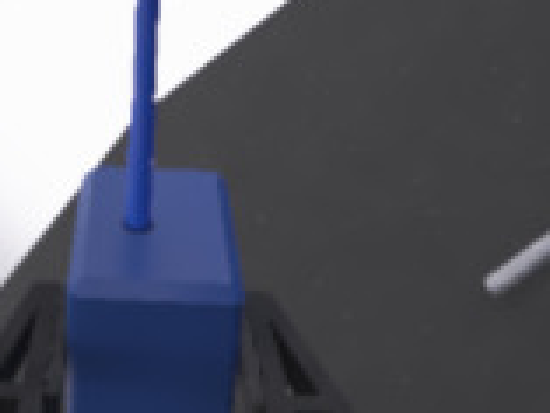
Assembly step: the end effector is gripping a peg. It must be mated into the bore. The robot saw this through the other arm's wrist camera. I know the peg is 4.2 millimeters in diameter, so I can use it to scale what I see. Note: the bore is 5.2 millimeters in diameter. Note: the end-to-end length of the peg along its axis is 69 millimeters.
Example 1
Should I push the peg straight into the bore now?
Yes. It's lined up and straight, so slide it straight in.
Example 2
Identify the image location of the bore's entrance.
(138, 223)
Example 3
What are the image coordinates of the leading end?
(138, 221)
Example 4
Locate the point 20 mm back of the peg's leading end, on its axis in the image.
(142, 117)
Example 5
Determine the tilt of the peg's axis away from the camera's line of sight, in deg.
56 deg
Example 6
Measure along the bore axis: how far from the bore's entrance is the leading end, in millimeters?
0.3 mm
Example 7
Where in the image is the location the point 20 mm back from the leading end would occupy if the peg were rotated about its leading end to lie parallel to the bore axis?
(142, 117)
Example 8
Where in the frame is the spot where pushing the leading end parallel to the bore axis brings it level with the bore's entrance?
(138, 223)
